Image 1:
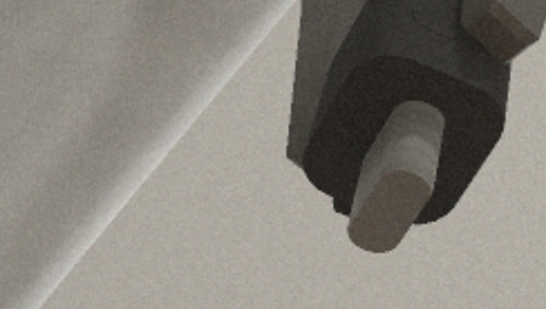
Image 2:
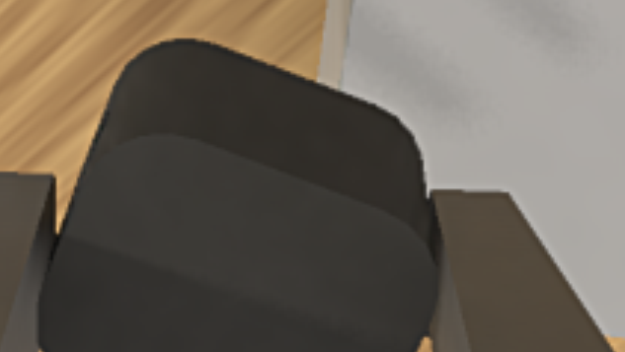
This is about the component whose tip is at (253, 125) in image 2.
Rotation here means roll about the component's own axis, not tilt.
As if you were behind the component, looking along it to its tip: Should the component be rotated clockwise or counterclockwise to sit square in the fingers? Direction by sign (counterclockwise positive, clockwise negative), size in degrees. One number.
19
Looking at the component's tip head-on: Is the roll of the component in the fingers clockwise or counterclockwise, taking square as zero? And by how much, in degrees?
counterclockwise, 19°
